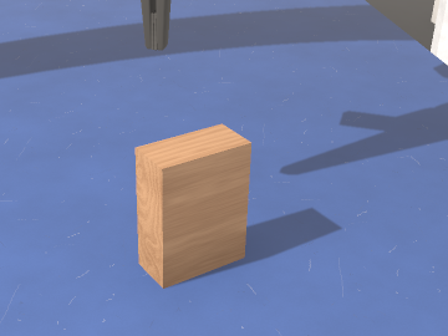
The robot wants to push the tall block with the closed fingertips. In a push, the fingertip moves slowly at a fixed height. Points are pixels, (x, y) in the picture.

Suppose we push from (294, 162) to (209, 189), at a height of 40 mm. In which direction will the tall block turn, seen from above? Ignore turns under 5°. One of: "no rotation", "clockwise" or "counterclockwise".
no rotation
